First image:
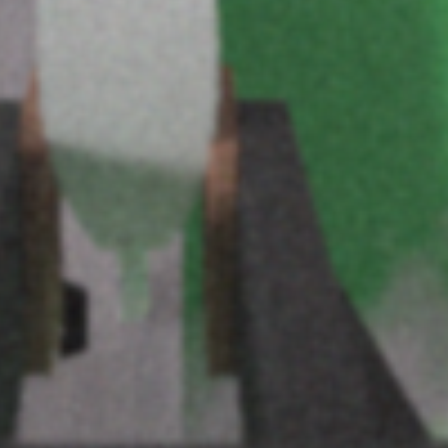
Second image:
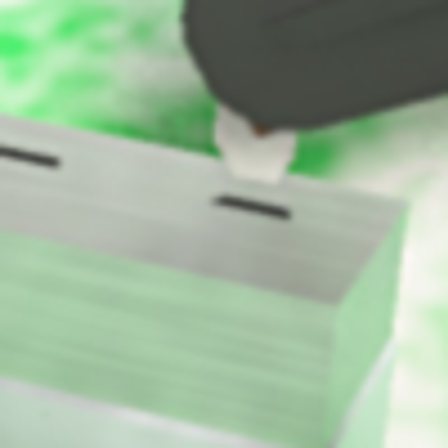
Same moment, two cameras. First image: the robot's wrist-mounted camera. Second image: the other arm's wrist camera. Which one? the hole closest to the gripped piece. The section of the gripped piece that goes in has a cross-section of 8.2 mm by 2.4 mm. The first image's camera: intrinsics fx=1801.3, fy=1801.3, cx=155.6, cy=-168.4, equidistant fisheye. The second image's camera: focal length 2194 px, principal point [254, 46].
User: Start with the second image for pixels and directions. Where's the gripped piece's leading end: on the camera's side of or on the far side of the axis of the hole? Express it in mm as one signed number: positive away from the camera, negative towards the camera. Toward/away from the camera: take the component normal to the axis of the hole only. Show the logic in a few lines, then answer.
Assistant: The second image: tip at [256, 176], hole at [253, 206]
The first image: tip at [134, 303], hole at [74, 319]
Let g be the gap along the axis, d the offset away from the second image's camera, and s the offset to the right in the second image
s ≈ 0.0 mm
In the second image it looks 3.0 mm out along the axis: 0.91 g + 0.41 d = 3.0
In the first image it looks 5.2 mm across the axis (right is positive): 0.96 d + 0.28 s = 5.2
Solving: g = 0.9 mm, d = 5.4 mm
Final answer: 5.4
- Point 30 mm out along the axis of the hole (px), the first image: [84, 129]
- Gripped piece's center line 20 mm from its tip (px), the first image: [131, 172]
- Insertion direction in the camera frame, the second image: [-0.09, 0.93, 0.35]
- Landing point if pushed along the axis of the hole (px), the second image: [255, 184]
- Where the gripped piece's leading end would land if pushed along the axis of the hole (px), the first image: [133, 307]
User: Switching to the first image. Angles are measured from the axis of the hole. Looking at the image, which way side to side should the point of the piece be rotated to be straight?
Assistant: Left
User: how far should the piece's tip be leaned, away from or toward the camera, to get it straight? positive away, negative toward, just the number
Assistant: +3°
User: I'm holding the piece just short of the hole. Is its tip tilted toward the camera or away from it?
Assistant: Toward the camera.
